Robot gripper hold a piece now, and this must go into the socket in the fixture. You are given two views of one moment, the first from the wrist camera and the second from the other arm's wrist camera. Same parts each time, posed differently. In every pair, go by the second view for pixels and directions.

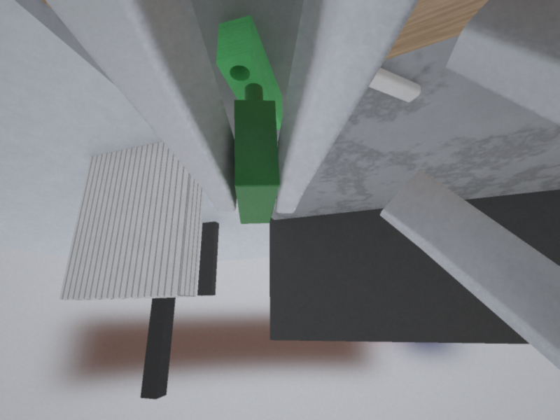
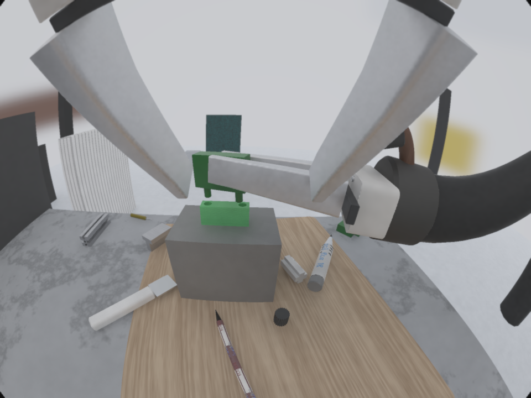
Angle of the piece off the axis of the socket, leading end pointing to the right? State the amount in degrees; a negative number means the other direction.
3
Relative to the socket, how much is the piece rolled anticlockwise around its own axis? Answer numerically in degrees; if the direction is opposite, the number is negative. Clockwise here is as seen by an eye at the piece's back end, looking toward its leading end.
-21
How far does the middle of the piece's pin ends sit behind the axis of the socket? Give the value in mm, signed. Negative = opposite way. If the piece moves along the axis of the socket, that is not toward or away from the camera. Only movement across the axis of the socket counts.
1.5
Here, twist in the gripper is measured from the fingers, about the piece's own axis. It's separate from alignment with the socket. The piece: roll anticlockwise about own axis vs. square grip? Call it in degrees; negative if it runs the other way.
-4
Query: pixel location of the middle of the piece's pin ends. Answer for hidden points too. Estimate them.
(223, 198)
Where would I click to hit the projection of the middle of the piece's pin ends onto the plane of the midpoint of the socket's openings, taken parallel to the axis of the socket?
(223, 203)
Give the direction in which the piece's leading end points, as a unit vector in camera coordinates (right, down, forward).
[-0.01, 0.90, 0.44]

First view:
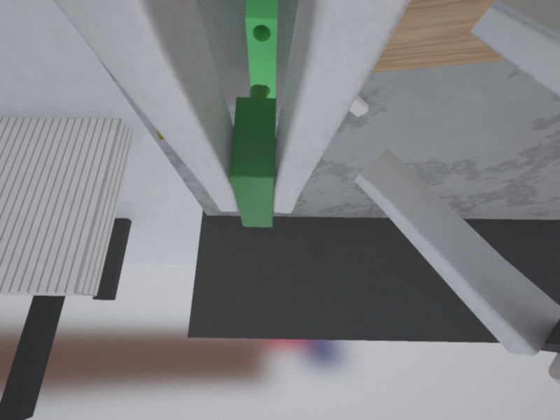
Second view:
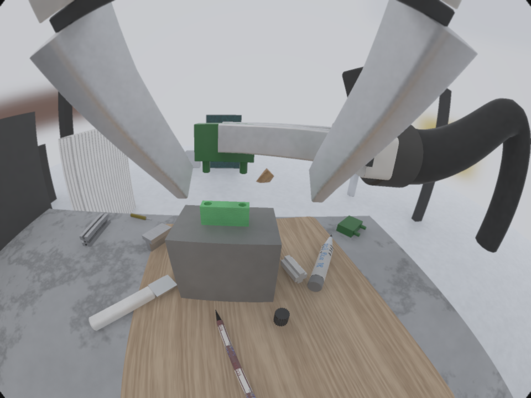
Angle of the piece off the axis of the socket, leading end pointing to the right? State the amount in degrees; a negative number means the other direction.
0
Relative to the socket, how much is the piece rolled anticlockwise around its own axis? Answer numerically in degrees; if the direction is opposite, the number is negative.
0
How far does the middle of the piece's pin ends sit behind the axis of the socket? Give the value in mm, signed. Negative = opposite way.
0.0
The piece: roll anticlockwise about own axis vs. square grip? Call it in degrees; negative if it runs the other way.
0
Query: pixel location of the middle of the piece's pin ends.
(224, 172)
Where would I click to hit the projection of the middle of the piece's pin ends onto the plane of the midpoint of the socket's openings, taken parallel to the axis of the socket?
(224, 204)
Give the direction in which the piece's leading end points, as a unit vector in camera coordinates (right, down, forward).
[-0.07, 0.91, 0.41]

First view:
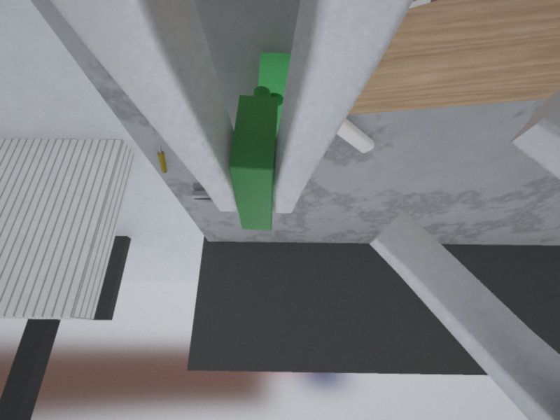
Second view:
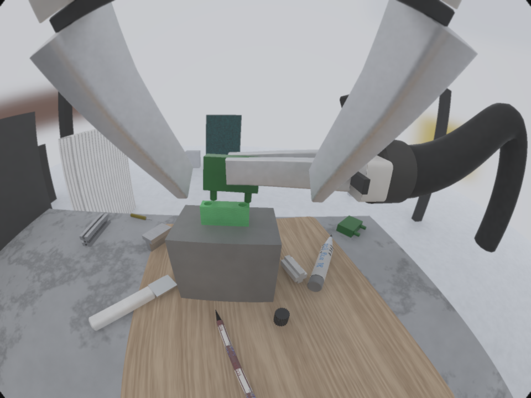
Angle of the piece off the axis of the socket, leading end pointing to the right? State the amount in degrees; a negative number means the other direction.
-2
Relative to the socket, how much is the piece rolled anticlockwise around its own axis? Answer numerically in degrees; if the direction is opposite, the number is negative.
0
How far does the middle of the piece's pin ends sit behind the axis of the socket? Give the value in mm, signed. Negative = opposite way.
4.7
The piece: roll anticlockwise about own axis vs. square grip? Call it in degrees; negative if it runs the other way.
0
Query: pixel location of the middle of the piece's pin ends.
(230, 200)
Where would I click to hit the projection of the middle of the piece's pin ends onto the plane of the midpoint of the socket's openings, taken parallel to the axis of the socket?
(230, 202)
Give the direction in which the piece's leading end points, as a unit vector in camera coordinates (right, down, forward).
[-0.10, 0.92, 0.37]

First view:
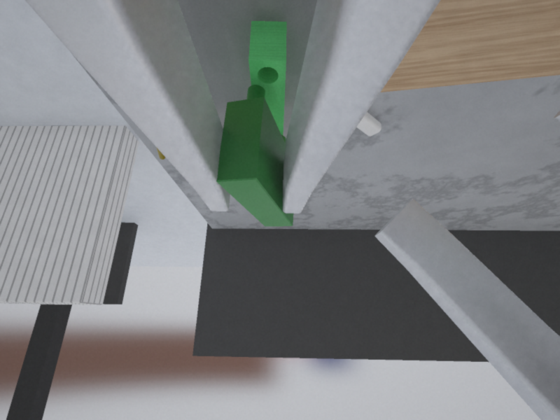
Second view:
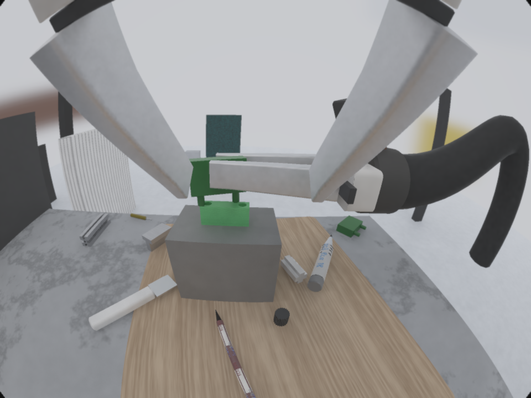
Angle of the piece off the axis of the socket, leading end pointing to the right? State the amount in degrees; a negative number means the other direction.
1
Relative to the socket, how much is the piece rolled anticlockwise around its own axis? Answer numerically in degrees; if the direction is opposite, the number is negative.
16
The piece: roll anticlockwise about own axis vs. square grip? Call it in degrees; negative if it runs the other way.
17
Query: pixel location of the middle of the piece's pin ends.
(218, 203)
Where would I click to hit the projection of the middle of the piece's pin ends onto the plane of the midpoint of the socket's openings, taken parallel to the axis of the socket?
(218, 204)
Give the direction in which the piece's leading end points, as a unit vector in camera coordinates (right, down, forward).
[-0.04, 0.93, 0.37]

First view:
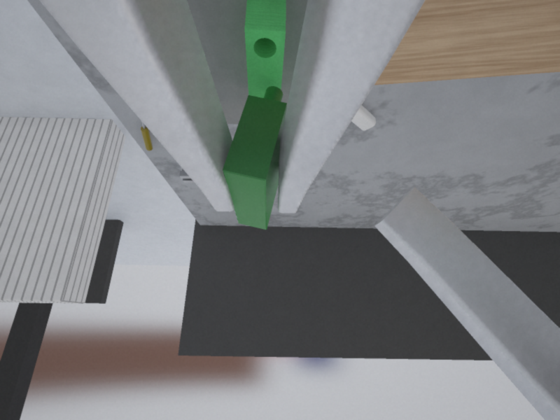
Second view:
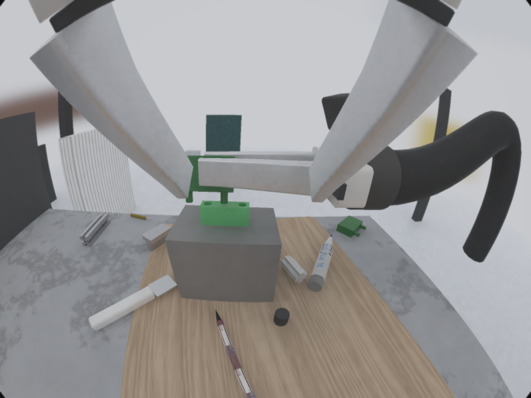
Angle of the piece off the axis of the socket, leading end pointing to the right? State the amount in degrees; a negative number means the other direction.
-2
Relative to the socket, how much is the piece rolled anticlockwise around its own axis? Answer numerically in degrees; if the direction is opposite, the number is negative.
1
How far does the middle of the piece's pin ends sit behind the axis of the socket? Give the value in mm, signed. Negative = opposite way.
-1.6
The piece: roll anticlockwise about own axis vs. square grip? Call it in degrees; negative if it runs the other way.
0
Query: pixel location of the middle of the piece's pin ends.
(206, 202)
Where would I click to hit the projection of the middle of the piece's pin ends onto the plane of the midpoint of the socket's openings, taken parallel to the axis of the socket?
(206, 205)
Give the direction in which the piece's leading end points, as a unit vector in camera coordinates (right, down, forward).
[-0.05, 0.97, 0.22]

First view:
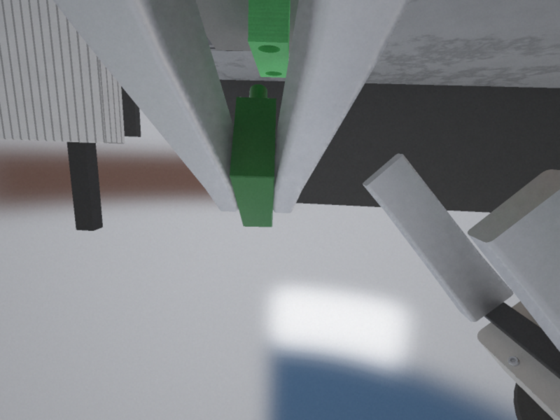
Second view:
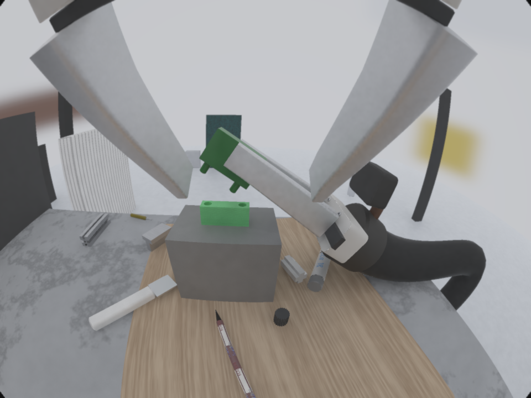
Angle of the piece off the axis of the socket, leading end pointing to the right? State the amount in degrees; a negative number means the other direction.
-32
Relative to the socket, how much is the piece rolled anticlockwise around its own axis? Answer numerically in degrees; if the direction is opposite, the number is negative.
-3
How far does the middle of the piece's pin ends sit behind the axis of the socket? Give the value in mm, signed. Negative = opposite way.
6.2
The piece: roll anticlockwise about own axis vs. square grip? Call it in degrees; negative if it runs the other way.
0
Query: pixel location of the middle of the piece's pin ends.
(217, 181)
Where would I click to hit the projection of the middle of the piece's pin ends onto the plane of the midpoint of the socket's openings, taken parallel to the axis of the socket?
(217, 201)
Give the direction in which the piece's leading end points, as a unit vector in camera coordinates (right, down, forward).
[-0.60, 0.73, 0.32]
